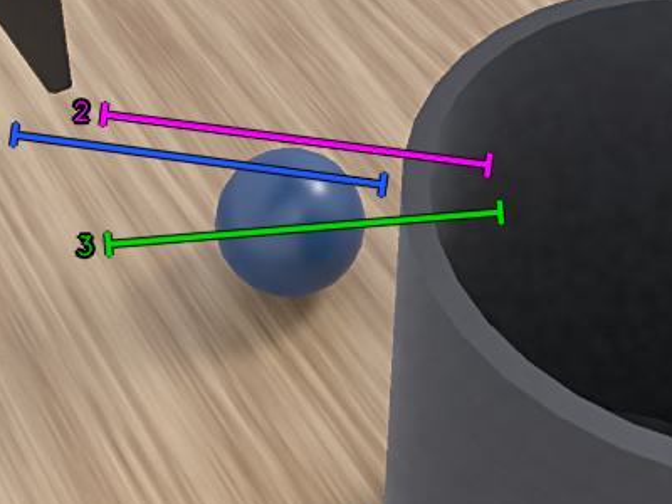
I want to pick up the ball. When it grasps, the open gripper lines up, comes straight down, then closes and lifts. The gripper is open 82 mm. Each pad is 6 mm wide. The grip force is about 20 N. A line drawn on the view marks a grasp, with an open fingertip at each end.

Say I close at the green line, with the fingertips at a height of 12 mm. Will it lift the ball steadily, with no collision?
Yes.
